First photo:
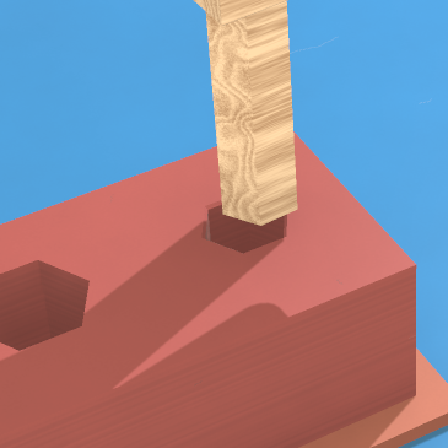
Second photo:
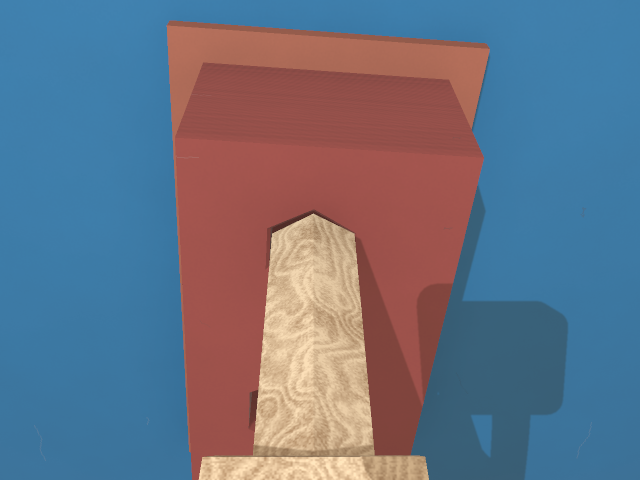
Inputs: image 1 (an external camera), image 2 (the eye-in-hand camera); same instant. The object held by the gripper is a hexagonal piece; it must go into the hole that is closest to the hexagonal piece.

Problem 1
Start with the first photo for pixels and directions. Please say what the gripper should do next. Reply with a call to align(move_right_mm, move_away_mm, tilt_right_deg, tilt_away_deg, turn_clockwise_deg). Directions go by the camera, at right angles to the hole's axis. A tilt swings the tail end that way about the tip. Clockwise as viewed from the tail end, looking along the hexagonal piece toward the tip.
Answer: align(-4.9, -1.7, 0, 0, 4)

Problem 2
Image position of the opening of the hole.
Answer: (245, 221)

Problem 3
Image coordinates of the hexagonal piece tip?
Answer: (259, 200)

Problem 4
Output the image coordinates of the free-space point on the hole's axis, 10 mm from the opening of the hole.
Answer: (243, 196)

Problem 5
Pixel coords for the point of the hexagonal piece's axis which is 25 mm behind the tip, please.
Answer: (255, 137)

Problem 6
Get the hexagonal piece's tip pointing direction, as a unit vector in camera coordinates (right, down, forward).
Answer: [0.03, 0.80, 0.60]

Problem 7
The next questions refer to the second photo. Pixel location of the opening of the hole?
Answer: (310, 251)

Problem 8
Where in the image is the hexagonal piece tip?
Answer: (313, 250)

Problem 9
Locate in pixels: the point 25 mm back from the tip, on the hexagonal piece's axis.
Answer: (313, 308)

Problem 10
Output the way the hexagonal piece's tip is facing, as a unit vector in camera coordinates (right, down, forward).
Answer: [0.00, -0.57, 0.82]

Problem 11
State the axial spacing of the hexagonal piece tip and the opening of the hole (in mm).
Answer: 6.3 mm

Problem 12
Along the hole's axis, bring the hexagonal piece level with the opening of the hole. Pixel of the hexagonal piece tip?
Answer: (313, 237)

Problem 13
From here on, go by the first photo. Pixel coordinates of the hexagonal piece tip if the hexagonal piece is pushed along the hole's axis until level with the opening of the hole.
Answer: (260, 216)

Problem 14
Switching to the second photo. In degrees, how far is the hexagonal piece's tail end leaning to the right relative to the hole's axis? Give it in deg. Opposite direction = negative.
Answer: 0
